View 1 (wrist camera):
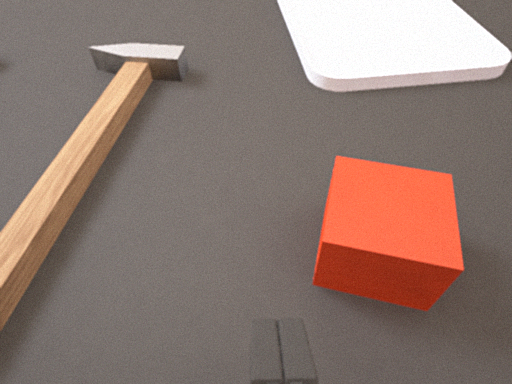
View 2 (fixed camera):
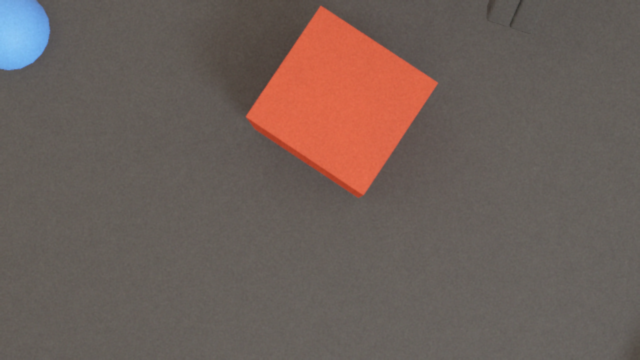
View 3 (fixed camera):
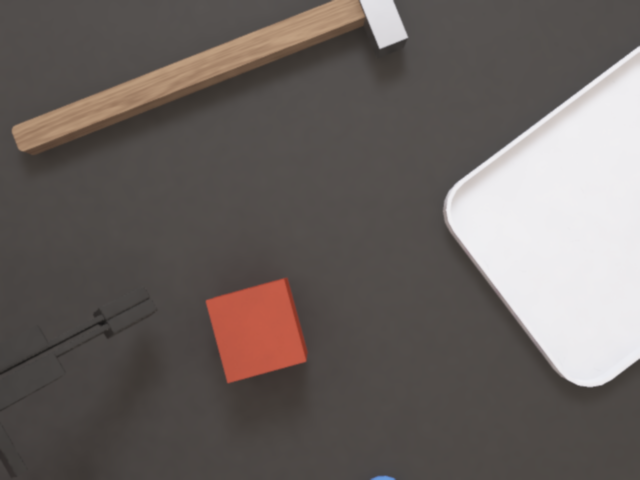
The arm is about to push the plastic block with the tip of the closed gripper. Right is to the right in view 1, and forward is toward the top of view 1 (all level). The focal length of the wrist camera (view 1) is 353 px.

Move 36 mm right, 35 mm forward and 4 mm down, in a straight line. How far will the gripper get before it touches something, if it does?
About 38 mm

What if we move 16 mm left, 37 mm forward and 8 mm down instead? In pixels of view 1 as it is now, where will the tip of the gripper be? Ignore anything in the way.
[237, 258]

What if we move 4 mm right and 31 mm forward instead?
[284, 261]

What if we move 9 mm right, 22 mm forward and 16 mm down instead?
[294, 298]
